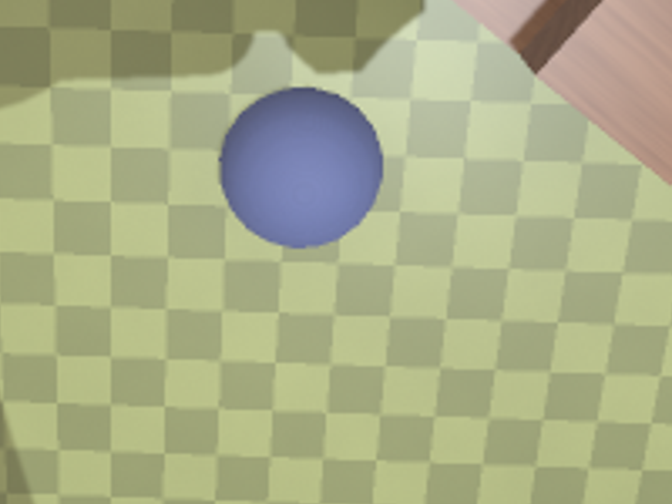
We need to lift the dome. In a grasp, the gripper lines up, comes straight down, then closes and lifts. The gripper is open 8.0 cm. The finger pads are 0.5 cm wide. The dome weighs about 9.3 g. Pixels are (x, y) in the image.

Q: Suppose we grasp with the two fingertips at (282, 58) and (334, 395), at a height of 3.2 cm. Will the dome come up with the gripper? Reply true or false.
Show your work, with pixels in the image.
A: Way in: clear.
Between the pads: nothing. They close 1.3 cm short of it.
Answer: false
